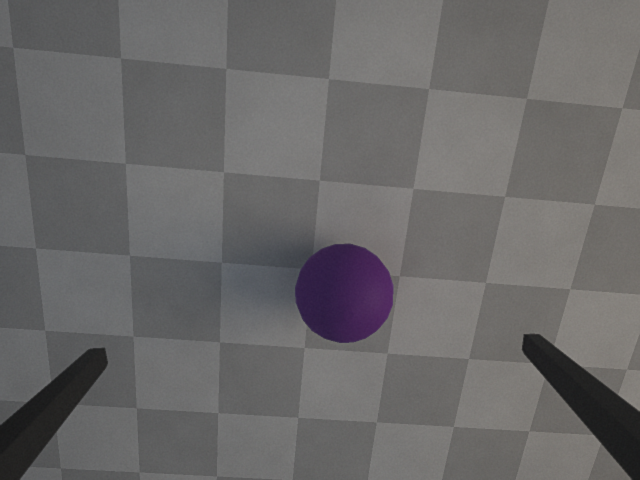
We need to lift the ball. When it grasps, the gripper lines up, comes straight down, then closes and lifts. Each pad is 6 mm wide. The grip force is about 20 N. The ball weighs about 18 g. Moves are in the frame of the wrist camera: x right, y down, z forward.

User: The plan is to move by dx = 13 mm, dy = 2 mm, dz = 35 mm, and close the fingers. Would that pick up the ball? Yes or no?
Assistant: No

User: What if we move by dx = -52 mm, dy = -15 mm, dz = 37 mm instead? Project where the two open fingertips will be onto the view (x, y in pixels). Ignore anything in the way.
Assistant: (11, 279) and (319, 270)

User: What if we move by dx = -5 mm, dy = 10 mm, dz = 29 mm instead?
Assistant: (138, 361) and (464, 351)

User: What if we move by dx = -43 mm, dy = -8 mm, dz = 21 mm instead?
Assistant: (3, 307) and (349, 296)

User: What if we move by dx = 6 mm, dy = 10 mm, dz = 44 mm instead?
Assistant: (187, 348) and (478, 339)

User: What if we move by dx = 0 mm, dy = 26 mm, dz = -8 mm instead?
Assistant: (89, 478) and (538, 461)

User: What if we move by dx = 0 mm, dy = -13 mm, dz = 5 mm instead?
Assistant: (116, 301) and (513, 289)

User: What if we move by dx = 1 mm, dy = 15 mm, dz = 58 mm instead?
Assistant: (186, 351) and (453, 343)
